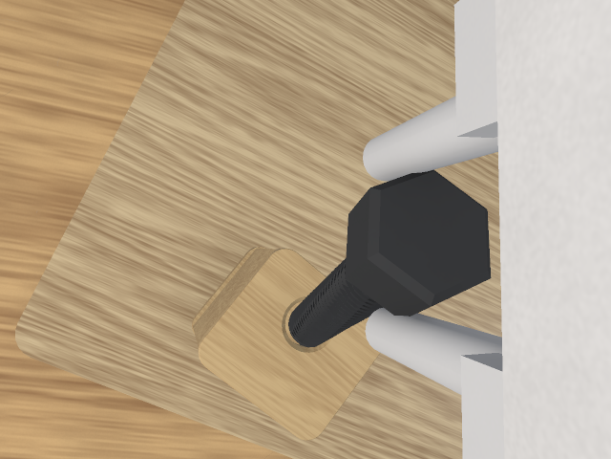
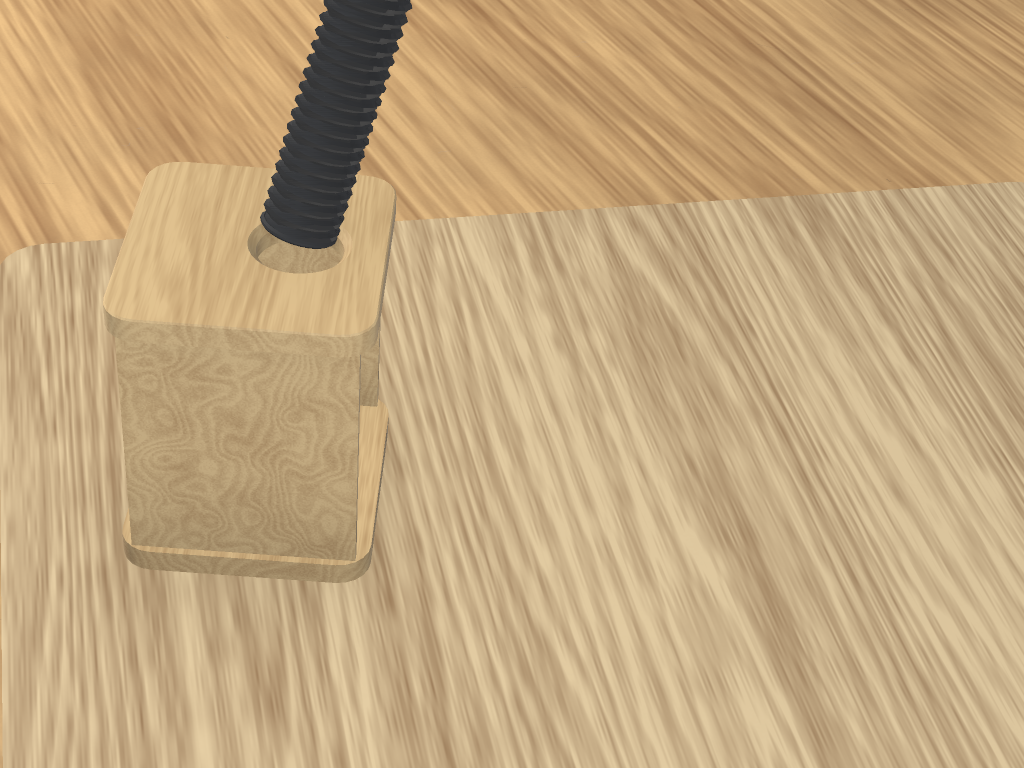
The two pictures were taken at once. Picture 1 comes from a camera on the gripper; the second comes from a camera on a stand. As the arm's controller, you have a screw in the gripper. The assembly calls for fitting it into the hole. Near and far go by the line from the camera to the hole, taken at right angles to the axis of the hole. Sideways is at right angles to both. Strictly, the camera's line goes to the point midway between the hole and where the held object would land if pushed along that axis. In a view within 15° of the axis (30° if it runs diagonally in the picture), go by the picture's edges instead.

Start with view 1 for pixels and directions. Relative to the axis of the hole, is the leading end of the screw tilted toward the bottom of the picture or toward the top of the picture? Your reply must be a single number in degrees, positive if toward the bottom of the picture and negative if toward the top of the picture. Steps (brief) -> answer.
Leading end at (309, 325)
50 mm back along its center line: (342, 300)
If it were straight, that would be at (344, 346)
The difference has a component of 38.7 px toward the top of the picture
At about 2.81 px/mm, that's 38.7 / 2.81 = 13.8 mm
Its tail end leans asin(13.8 / 50) = 16° that way, so its leading end points toward the bottom of the picture
So: 16
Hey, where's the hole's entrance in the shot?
(309, 324)
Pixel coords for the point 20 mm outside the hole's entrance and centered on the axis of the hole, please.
(321, 331)
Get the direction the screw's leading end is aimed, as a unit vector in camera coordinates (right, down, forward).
[-0.23, 0.35, 0.91]
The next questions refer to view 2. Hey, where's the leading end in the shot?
(298, 231)
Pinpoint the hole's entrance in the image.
(300, 243)
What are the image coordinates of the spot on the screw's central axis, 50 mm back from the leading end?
(356, 41)
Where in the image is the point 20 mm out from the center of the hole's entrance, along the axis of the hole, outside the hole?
(300, 173)
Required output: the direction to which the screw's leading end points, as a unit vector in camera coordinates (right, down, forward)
[-0.32, 0.85, 0.42]
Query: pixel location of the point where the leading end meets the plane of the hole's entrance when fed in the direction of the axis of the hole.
(298, 241)
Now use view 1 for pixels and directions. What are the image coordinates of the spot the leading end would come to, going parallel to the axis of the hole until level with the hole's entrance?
(307, 324)
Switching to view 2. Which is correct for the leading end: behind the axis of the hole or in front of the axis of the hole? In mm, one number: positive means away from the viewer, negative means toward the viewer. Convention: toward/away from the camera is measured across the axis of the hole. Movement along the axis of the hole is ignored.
0.8
